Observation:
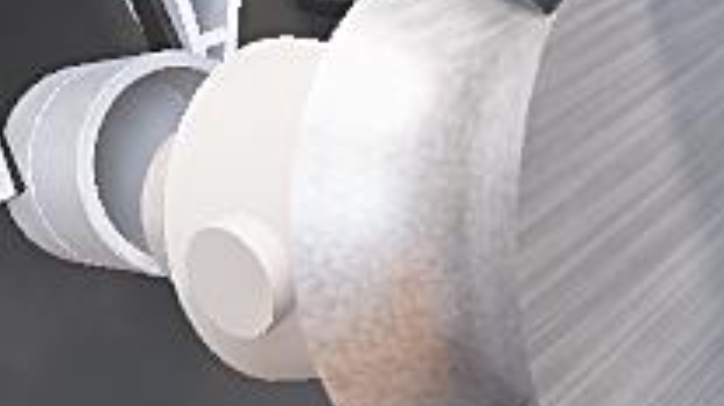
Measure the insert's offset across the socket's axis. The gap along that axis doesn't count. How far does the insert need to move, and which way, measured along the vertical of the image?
5 mm toward the top

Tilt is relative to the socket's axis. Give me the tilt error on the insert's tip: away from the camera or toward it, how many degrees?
Toward the camera, 14°

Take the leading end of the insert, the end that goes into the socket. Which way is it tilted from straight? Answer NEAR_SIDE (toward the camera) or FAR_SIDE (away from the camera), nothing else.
NEAR_SIDE

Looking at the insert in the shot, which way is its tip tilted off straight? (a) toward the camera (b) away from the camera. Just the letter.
a
